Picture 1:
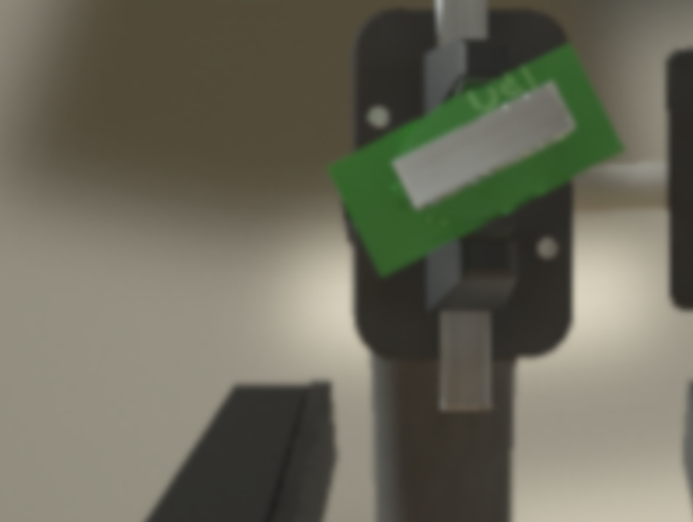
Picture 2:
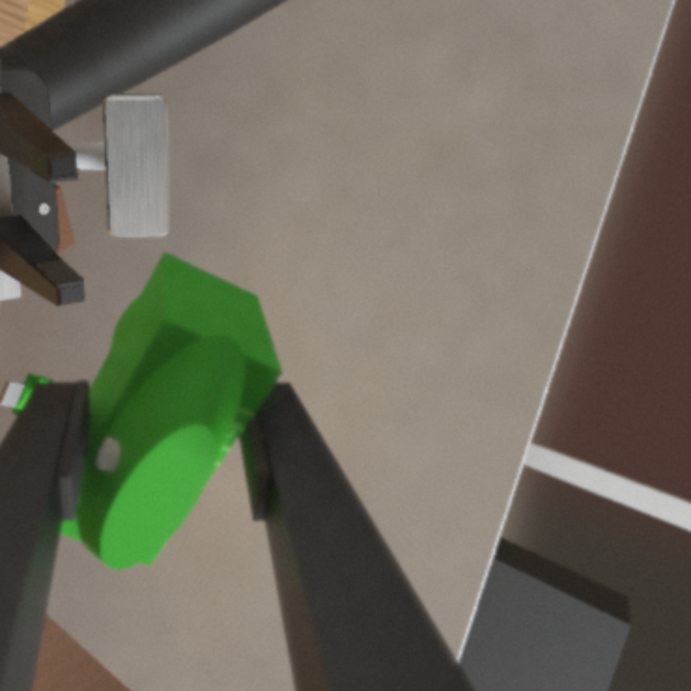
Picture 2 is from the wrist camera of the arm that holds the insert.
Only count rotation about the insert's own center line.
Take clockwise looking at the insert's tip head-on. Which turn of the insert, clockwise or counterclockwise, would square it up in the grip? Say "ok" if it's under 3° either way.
Clockwise
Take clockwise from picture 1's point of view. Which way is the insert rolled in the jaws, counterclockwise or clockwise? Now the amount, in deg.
27° counterclockwise
